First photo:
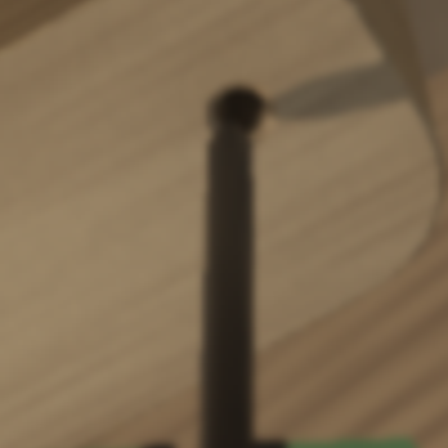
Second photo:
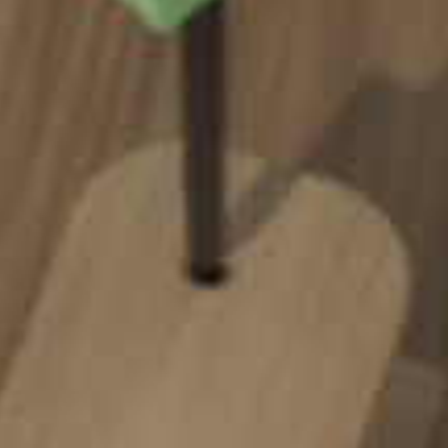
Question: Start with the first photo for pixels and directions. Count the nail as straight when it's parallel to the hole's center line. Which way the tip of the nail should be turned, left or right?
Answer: It should be turned to the left.
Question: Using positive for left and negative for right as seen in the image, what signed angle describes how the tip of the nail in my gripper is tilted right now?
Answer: -2°
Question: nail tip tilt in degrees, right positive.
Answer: 2
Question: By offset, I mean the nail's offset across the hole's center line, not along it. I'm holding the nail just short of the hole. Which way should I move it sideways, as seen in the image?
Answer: Right.
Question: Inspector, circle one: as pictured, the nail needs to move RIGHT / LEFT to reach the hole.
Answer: Right
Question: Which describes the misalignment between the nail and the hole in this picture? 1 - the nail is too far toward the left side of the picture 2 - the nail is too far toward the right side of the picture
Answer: 1
